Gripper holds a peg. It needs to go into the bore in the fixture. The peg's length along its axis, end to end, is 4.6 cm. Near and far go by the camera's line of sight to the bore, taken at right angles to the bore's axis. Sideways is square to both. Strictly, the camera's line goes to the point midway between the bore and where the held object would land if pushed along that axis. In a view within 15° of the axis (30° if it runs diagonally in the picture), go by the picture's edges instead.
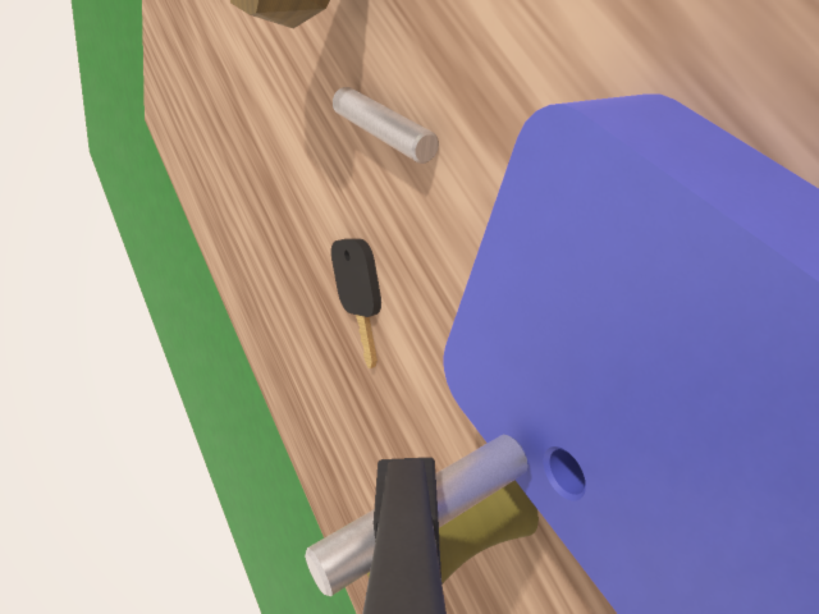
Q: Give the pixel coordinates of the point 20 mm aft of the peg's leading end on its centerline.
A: (436, 500)

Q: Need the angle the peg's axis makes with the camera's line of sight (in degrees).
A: 60

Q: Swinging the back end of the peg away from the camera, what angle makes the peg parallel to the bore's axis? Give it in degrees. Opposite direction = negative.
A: -5

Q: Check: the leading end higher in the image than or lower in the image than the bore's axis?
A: higher

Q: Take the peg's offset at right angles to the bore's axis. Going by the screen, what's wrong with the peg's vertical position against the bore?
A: It's high

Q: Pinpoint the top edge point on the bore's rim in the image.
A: (551, 451)

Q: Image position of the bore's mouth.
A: (563, 473)

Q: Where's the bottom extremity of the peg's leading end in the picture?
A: (524, 468)

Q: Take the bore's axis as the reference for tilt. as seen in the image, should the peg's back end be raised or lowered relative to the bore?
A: it should be raised.

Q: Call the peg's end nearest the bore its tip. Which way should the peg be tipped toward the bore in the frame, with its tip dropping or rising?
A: dropping

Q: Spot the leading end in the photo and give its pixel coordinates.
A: (515, 452)

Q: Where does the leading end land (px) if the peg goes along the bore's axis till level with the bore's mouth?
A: (524, 448)

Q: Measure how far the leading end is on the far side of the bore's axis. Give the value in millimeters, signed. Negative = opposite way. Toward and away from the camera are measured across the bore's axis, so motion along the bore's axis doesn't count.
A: 7.5

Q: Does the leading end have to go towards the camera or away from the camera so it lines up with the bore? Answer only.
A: towards

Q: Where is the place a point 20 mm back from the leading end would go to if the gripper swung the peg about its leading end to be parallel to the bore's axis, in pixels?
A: (435, 491)
